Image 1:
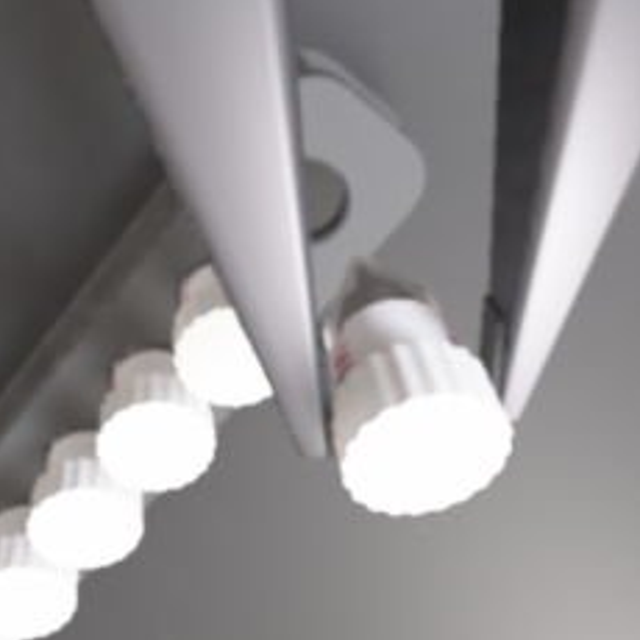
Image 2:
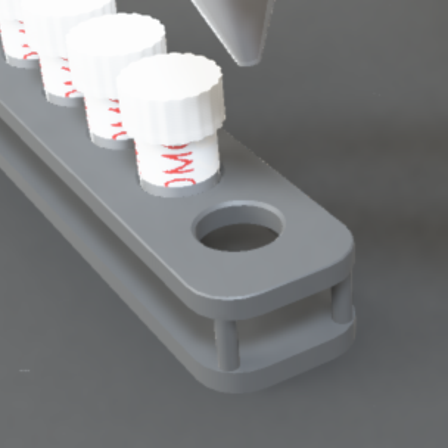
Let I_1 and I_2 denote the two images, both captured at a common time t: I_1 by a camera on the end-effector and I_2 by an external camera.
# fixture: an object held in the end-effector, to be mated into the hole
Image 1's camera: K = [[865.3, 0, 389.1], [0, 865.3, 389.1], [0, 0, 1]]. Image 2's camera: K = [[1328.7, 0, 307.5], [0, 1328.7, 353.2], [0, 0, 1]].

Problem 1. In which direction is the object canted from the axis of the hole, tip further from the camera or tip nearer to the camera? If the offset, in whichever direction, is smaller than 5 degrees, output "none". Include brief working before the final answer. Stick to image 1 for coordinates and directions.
If it were straight, the object would be seen about 30° from end-on
It's seen about 37° from end-on
Its tail end leans 37 - 30 = 7° further from the camera, so its tip points nearer to the camera
=> Nearer
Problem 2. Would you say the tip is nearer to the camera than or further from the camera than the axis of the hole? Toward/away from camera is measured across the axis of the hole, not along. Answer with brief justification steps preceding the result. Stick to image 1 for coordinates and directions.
Image 1: tip at (360, 266), hole at (302, 203)
Image 2: tip at (249, 61), hole at (238, 225)
Let g be the gap along the axis, d the offset away from image 1's camera, and s the offset to the right in image 1
s ≈ 6.2 mm
In image 1 it looks 13.7 mm out along the axis: 0.43 g + 0.9 d - 0.03 s = 13.7
In image 2 it looks 33.3 mm out along the axis: 0.84 g + 0.03 d - 0.54 s = 33.3
Solving: g = 43.8 mm, d = -5.5 mm
=> Nearer
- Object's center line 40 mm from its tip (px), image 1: (416, 424)
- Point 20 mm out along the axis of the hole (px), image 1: (317, 244)
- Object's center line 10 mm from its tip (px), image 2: (240, 15)
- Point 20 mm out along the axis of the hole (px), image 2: (232, 148)
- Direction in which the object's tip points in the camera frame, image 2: [0.16, 0.79, 0.59]
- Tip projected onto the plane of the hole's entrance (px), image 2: (261, 238)
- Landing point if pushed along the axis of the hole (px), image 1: (320, 172)
